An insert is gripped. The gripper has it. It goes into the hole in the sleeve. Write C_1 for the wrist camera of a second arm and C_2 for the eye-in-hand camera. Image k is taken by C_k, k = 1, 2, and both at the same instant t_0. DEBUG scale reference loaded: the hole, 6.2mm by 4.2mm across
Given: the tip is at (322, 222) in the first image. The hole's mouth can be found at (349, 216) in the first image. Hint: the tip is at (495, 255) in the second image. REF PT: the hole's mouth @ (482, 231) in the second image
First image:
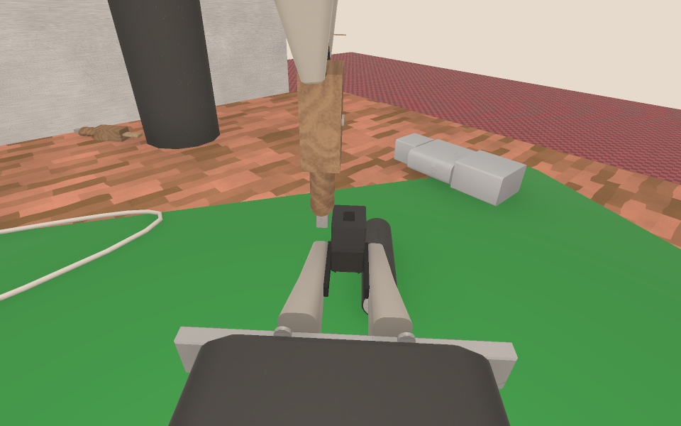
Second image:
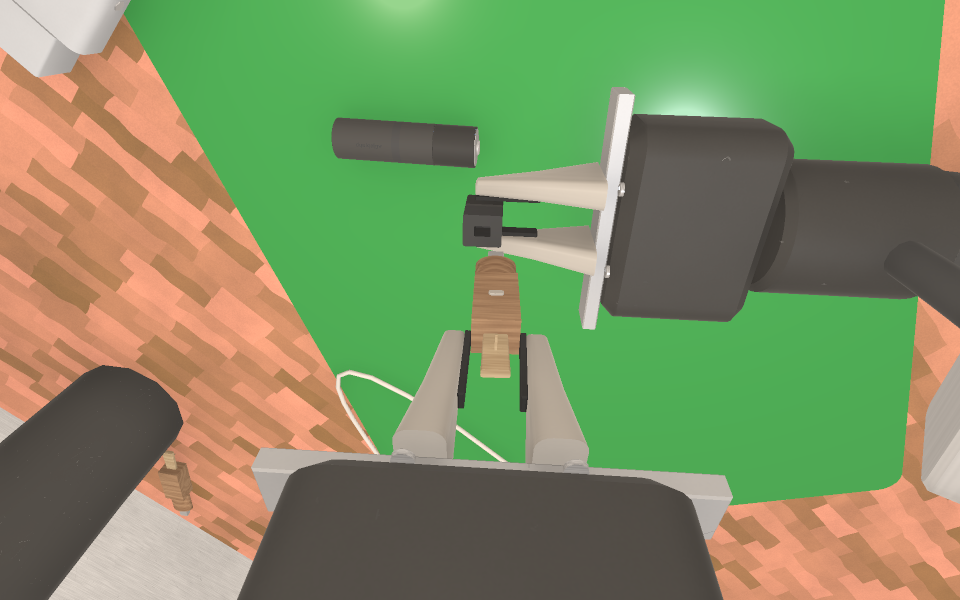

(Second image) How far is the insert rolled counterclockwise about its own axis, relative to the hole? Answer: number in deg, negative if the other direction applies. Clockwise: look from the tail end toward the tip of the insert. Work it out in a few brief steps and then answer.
Across its tip, its midline runs from (488, 255) to (503, 255)
Matched to the hole, that would run from (488, 255) to (503, 255)
So it's rolled about 0°
=> 0
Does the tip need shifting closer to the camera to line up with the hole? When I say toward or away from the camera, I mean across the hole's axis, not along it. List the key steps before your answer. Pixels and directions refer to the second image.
The second image: tip at (495, 255), hole at (482, 231)
The first image: tip at (322, 222), hole at (349, 216)
Let g be the gap along the axis, d the offset away from the second image's camera, and s the offset to the right in the second image
s ≈ 6.0 mm
In the second image it looks 8.6 mm out along the axis: 0.4 g + 0.92 d - 0.04 s = 8.6
In the first image it looks -2.8 mm out along the axis: 0.81 g + 0.03 d - 0.58 s = -2.8
Solving: g = 0.5 mm, d = 9.4 mm
=> Yes
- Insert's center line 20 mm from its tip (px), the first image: (322, 175)
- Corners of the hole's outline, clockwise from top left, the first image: (343, 211), (354, 211), (354, 221), (343, 220)
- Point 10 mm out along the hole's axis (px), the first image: (350, 193)
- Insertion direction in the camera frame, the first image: [-0.02, 0.82, 0.57]
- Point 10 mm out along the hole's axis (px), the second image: (480, 242)
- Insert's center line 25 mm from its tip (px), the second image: (495, 287)
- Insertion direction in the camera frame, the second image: [0.05, -0.51, 0.86]
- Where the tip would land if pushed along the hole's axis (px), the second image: (495, 255)
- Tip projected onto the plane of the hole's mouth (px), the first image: (322, 223)
